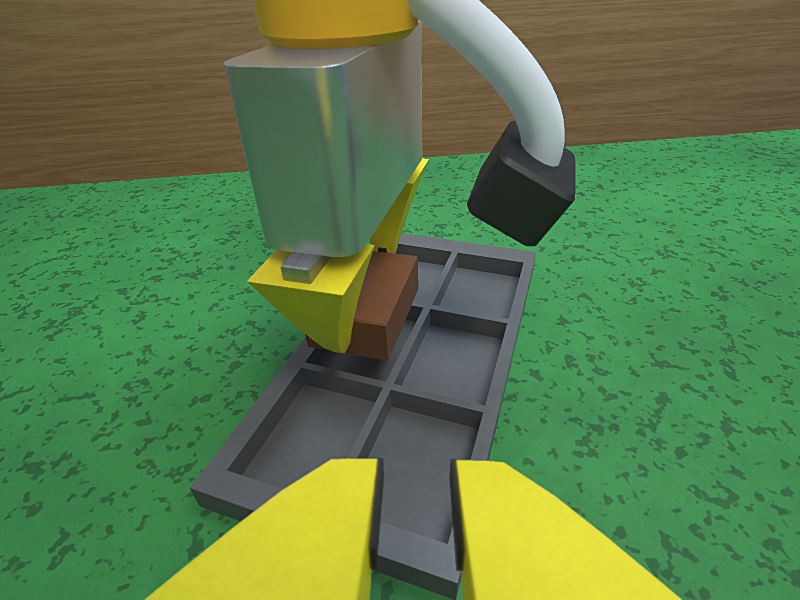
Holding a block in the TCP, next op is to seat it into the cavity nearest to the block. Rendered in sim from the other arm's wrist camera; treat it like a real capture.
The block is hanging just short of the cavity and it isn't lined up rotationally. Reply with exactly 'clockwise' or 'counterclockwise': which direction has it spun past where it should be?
counterclockwise
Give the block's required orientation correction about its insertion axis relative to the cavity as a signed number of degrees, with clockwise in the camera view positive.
4°
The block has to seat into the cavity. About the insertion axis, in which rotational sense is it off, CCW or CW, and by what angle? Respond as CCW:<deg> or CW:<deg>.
CCW:4
